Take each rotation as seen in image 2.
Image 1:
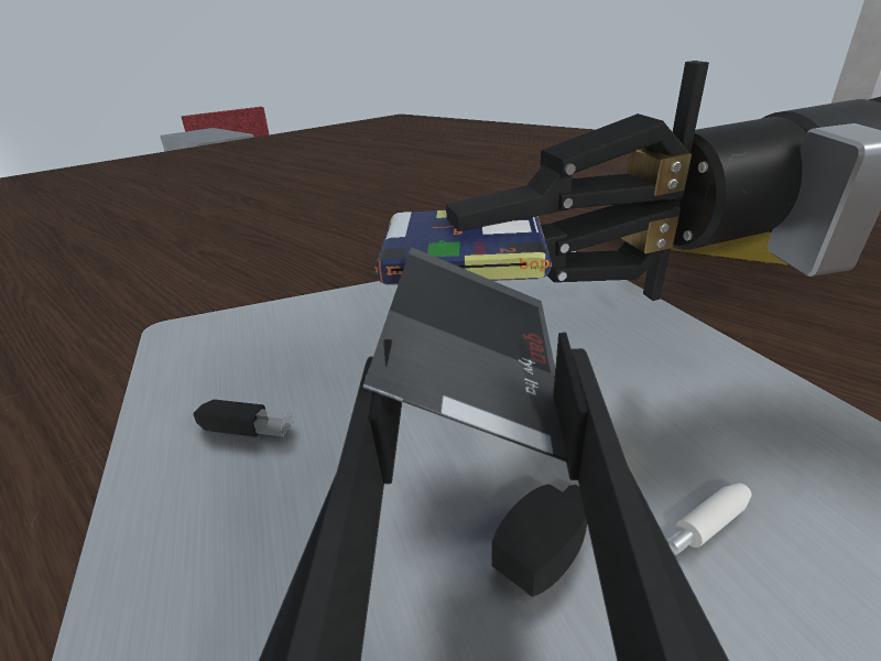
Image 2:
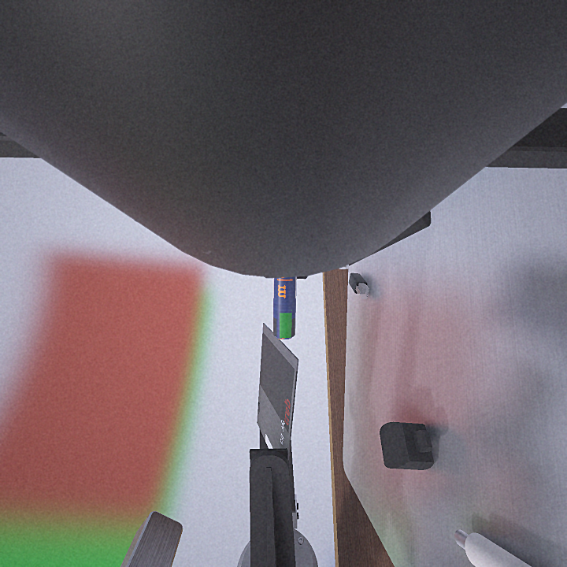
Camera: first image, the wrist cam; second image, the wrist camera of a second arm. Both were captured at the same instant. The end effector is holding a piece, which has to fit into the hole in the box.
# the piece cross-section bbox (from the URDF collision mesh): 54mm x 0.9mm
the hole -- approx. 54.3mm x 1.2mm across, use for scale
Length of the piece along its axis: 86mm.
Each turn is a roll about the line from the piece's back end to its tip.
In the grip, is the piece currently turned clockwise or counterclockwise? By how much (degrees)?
Counterclockwise, 26°
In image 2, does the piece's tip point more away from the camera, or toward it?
Toward
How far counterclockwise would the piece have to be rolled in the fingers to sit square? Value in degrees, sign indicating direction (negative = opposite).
-26
